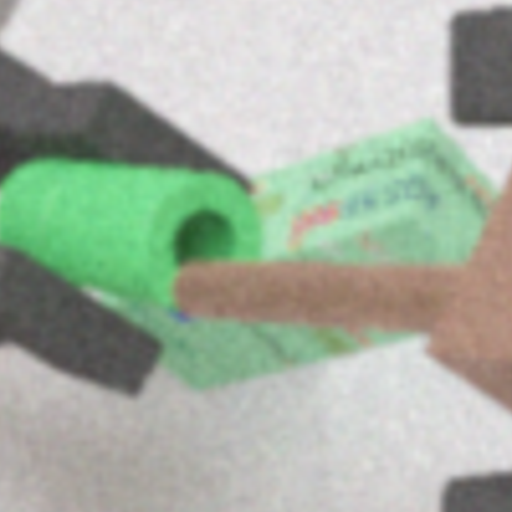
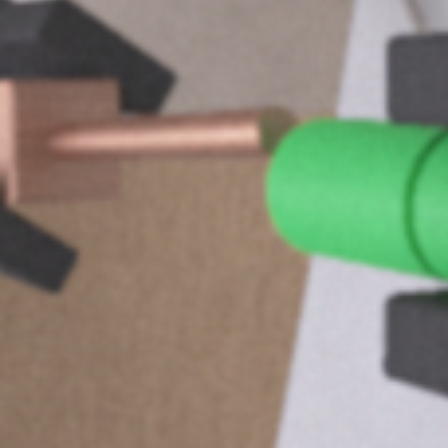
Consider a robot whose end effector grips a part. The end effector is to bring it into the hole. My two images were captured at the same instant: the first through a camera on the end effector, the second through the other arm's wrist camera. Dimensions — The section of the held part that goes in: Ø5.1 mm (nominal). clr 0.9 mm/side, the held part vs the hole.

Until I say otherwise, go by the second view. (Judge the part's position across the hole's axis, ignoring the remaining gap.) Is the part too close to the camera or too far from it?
Too close

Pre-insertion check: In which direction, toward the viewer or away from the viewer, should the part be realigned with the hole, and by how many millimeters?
Away from the viewer, 2.2 mm

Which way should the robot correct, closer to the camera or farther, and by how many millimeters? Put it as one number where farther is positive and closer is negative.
+2.2 mm

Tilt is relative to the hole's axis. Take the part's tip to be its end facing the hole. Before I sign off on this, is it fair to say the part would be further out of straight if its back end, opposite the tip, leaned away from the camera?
No

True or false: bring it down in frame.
True

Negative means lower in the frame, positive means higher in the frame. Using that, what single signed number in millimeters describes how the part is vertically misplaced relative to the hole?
+4.8 mm

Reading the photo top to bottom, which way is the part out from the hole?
Toward the top

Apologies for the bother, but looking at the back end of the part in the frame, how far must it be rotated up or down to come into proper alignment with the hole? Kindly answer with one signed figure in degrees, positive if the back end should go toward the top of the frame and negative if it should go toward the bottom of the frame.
+3.6°

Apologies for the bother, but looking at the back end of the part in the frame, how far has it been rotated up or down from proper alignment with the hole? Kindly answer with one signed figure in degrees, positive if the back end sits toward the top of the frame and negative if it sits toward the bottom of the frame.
-3.6°

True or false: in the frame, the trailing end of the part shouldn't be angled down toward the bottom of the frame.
True
